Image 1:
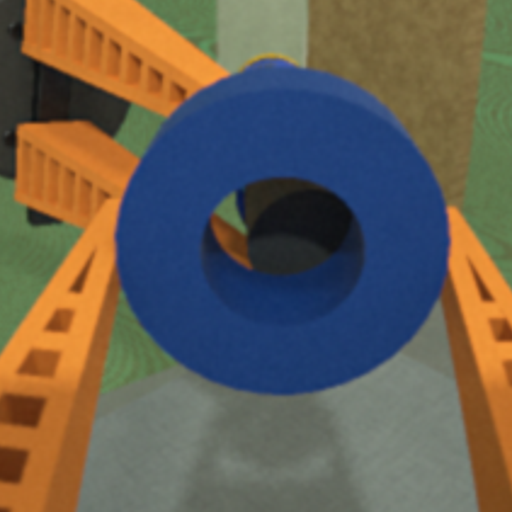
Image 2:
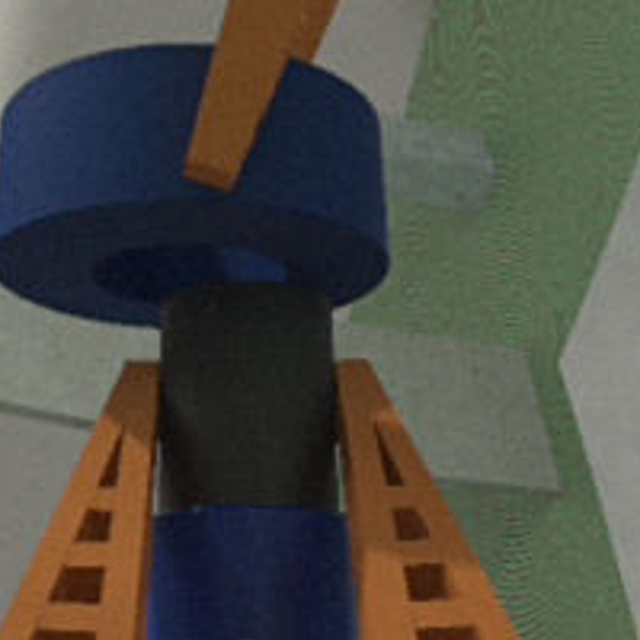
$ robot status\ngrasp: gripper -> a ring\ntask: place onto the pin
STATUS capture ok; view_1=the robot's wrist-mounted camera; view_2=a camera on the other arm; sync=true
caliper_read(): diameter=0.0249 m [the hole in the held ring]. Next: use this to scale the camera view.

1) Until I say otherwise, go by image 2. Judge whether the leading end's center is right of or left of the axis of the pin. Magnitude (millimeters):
left, 8 mm
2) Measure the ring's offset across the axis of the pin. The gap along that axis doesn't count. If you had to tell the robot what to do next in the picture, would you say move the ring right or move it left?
I'd say move it right.
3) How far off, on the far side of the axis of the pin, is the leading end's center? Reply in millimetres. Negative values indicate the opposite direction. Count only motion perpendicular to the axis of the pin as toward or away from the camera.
-6
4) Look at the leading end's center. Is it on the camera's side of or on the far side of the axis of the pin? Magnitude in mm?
camera's side, 6 mm
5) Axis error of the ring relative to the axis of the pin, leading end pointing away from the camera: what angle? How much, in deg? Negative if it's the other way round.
3
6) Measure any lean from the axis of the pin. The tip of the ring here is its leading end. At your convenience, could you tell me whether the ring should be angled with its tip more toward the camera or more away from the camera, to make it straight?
Toward
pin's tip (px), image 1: [310, 247]
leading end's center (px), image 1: [281, 210]
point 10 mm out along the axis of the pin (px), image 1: [316, 271]
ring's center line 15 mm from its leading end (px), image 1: [282, 243]
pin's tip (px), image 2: [246, 310]
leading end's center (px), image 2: [188, 277]
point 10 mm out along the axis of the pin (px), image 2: [245, 241]
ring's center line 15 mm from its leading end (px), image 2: [189, 170]
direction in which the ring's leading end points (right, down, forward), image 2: [0.00, 0.90, -0.45]
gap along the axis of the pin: 2 mm
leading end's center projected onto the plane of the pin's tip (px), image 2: [188, 293]
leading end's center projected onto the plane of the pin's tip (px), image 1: [280, 206]
